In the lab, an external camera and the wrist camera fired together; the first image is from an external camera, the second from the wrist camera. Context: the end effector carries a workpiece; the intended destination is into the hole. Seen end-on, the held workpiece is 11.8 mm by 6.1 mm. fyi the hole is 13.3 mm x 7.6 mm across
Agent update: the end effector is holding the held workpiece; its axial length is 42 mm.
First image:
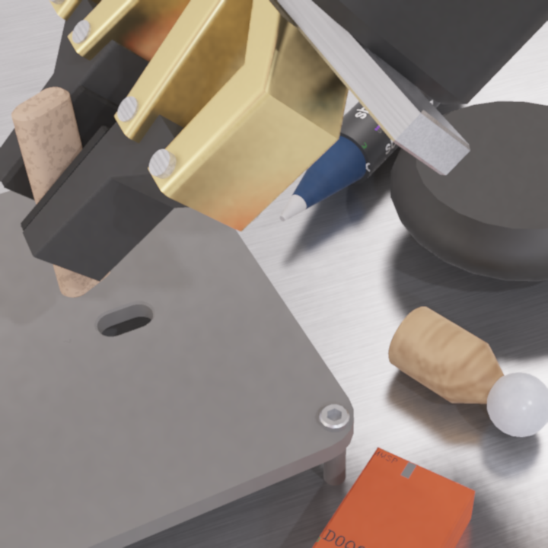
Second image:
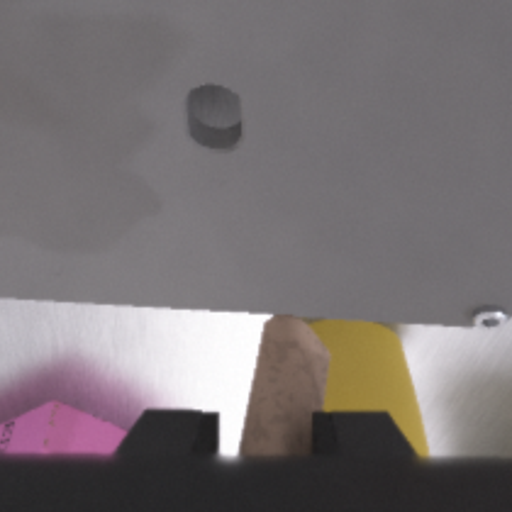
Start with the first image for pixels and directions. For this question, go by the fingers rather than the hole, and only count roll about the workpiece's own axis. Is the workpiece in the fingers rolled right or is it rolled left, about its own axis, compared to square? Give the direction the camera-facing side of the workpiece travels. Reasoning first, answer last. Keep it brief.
Across its tip, its midline runs from (68, 296) to (104, 269)
Square in the fingers, that would run from (62, 290) to (110, 274)
So it's rolled about 27° right
Final answer: right

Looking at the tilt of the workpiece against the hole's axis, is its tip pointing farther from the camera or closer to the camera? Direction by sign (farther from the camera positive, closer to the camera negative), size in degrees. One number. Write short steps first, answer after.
If it were straight, the workpiece would be seen about 46° from end-on
It's seen about 52° from end-on
Its back end leans 52 - 46 = 6° farther from the camera, so its tip points closer to the camera
Final answer: -6

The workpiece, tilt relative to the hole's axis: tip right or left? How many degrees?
1 degree right

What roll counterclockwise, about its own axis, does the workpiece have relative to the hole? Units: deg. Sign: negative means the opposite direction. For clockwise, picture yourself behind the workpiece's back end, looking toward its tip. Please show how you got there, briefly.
Across its tip, its midline runs from (68, 296) to (104, 269)
Matched to the hole, that would run from (62, 290) to (110, 274)
So it's rolled about 27° counterclockwise
Final answer: +27

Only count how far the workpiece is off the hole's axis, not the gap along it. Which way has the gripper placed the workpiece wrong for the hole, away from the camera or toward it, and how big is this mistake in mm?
Toward the camera, 14.7 mm.

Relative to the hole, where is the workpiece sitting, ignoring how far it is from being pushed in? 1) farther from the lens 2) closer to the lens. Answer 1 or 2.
2
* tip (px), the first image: (86, 282)
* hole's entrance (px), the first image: (124, 318)
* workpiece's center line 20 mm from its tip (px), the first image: (65, 202)
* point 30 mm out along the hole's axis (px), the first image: (104, 222)
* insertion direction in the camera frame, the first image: [0.04, 0.71, 0.70]
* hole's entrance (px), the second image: (213, 120)
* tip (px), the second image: (298, 335)
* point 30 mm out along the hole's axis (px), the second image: (185, 306)
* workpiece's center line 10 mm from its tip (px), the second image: (285, 409)
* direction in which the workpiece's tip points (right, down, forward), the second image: [0.17, -0.74, 0.65]
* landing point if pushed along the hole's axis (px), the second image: (306, 165)
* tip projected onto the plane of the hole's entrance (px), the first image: (107, 371)
